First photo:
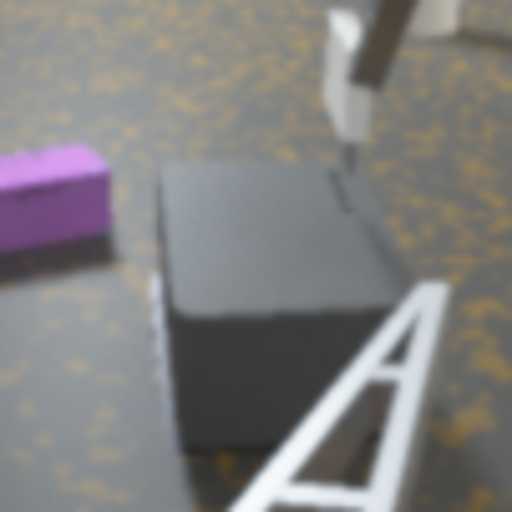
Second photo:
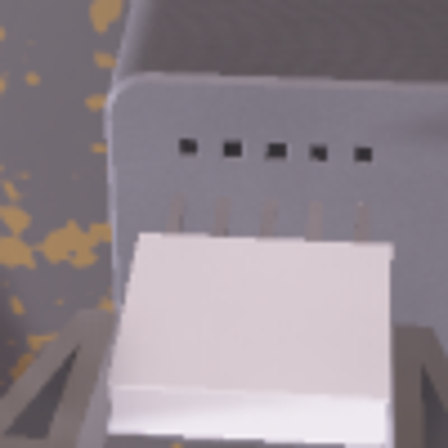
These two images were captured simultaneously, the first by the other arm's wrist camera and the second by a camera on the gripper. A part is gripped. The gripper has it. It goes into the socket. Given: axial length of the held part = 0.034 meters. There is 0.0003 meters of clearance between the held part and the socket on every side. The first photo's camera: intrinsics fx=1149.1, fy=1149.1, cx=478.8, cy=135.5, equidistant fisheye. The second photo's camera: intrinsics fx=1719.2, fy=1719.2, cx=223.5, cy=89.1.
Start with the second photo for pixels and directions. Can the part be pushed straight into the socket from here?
Yes. It's lined up and straight, so guide it straight in.
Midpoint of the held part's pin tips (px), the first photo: [342, 156]
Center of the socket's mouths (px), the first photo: [339, 192]
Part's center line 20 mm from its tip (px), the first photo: [347, 84]
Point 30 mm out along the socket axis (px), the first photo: [347, 85]
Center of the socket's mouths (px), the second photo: [276, 152]
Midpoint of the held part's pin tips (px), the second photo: [270, 204]
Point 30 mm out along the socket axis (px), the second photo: [258, 318]
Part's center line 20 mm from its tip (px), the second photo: [258, 320]
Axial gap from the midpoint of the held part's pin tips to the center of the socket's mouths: 10 mm
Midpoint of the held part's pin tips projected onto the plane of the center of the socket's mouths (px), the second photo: [276, 152]
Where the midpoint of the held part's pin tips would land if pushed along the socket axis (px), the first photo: [340, 192]
